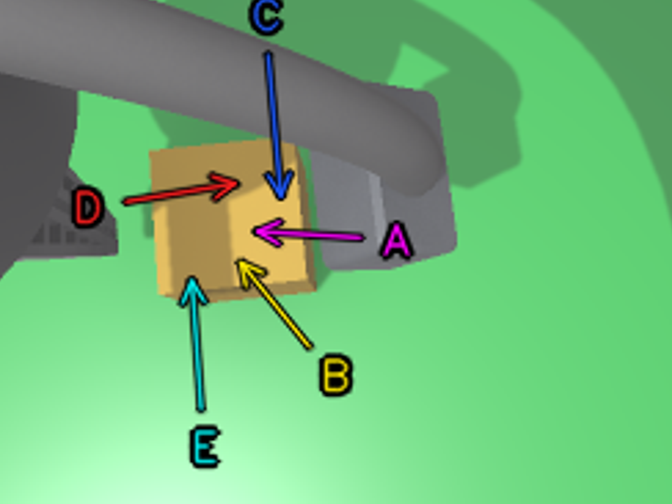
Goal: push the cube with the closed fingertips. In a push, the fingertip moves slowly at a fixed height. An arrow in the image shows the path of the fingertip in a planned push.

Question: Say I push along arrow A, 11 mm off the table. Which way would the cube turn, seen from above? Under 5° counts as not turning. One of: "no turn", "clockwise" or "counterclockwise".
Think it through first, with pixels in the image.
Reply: The push goes from [360, 237] to [257, 231].
In the image, it goes mostly left.
The center of mass is at [239, 226]. Projected to the push's height, it's at [245, 232].
The push's line passes through the center of mass.
Pushing left, through the center of mass, slides it with almost no turn.
Answer: no turn
